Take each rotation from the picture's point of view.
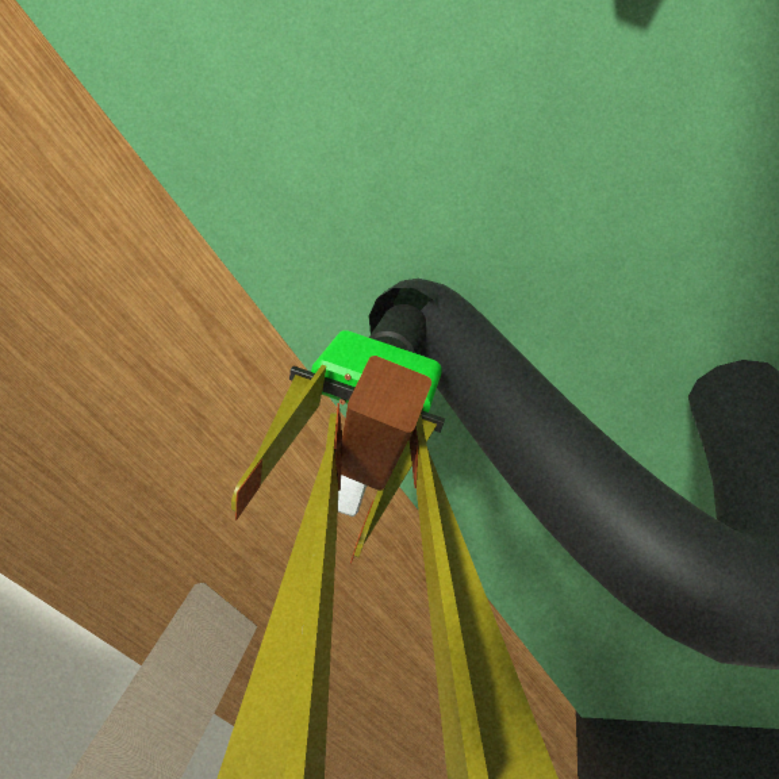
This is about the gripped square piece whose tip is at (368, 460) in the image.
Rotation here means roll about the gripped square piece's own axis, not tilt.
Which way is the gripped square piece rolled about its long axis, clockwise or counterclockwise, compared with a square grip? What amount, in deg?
clockwise, 22.4°

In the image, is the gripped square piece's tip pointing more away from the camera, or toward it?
away

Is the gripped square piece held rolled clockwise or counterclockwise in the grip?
clockwise
